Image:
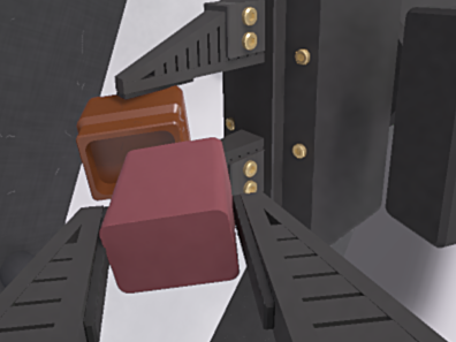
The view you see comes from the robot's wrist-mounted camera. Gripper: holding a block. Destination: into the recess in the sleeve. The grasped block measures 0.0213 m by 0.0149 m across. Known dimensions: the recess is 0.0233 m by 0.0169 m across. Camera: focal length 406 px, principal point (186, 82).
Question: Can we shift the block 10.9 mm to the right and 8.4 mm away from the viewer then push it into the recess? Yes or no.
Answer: No. That move goes the wrong way. Swing the block's tail end 4 degrees to the right, pivoting on its leading end. Twist it 3 degrees clockwise, as seen from its tail end. Move the block 10.9 mm to the left and 8.4 mm away from the viewer. Then guide it straight in.
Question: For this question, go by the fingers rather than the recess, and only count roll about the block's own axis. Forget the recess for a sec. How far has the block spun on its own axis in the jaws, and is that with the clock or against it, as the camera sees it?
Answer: 9 degrees against the clock
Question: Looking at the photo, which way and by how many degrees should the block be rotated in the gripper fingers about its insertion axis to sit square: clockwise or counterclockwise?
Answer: clockwise, 9°
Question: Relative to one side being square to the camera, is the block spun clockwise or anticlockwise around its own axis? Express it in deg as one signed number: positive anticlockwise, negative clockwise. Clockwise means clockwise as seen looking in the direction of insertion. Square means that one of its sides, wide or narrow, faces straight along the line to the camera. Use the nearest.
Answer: 17
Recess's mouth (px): (134, 163)
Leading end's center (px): (178, 172)
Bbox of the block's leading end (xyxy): [123, 135, 232, 207]
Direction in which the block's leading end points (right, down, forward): [0.04, -0.34, 0.94]
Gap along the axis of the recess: 15.7 mm
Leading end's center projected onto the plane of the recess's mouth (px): (178, 138)
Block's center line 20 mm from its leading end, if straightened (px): (180, 236)
